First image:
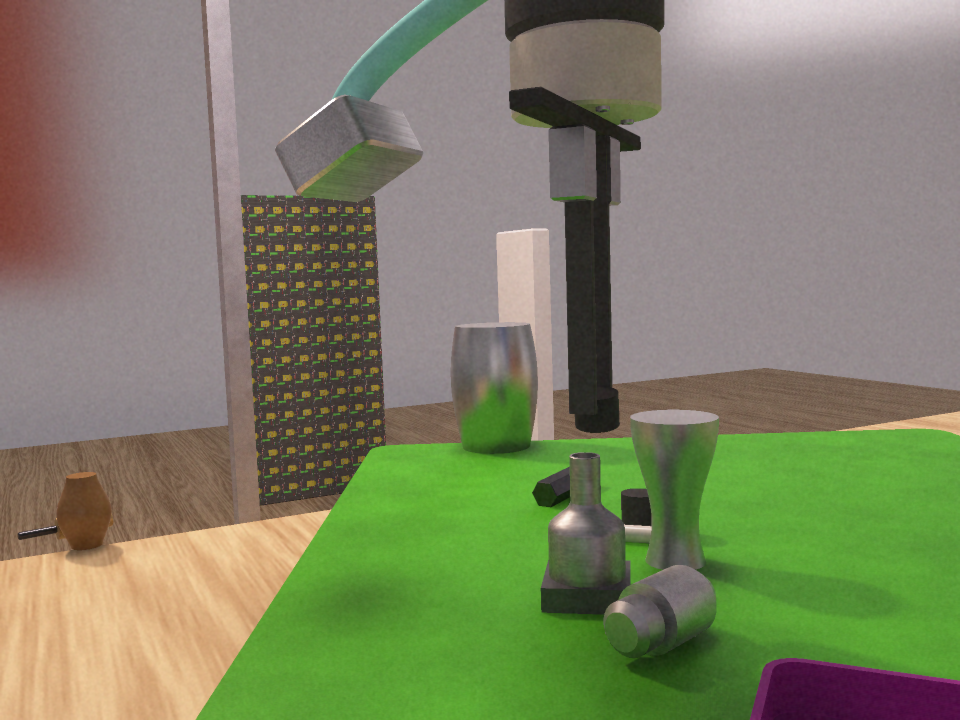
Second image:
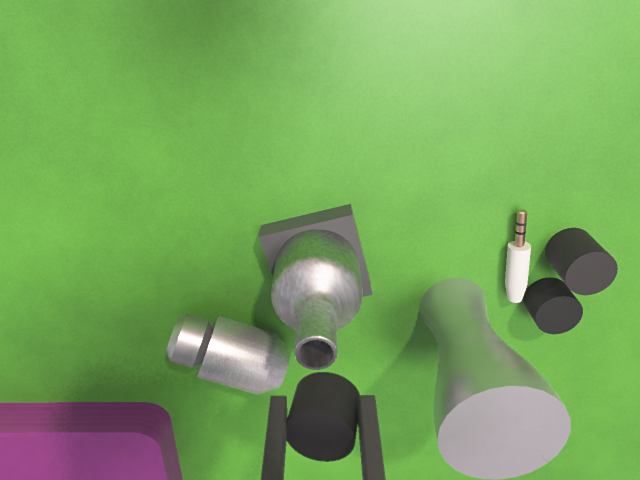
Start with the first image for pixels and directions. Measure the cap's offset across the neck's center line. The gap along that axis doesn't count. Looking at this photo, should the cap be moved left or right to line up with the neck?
It should be moved left.

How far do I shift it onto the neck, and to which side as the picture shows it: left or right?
5.2 mm to the left

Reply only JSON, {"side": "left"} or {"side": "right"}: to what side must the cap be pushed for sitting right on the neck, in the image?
{"side": "left"}

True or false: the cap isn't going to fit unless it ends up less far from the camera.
True

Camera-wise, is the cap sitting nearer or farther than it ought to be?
farther

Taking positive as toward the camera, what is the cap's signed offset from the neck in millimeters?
-1.8 mm

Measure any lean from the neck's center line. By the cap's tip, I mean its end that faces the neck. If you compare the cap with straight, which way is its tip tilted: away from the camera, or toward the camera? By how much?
Away from the camera, 9.6 degrees

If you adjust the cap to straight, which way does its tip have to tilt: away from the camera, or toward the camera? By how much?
Toward the camera, 9.6 degrees
